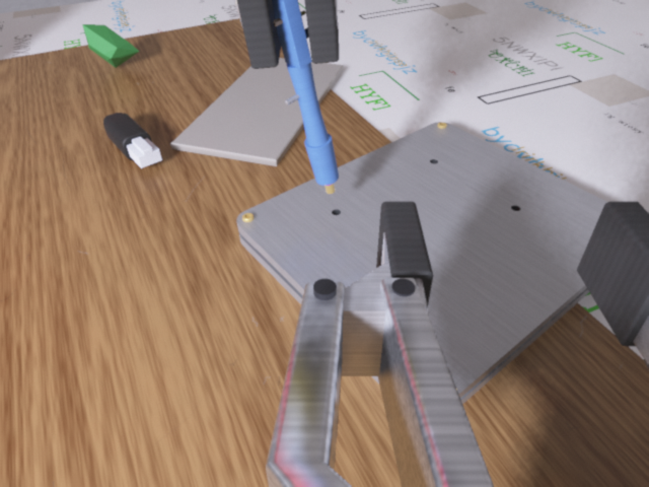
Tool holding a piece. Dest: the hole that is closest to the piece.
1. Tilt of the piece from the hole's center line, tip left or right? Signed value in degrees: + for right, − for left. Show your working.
Tip at (330, 191)
50 mm back along its center line: (302, 76)
If it were straight, that would be at (328, 72)
The difference has a component of 26.4 px left
At about 2.95 px/mm, that's 26.4 / 2.95 = 8.9 mm
Its rear end leans asin(8.9 / 50) = 10° that way, so its tip points right
=> 10
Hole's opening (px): (336, 212)
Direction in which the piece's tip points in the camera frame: [0.19, 0.70, 0.69]
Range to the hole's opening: 20.8 cm
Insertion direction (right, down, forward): [0.01, 0.73, 0.68]
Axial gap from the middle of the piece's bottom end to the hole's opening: 12.9 mm
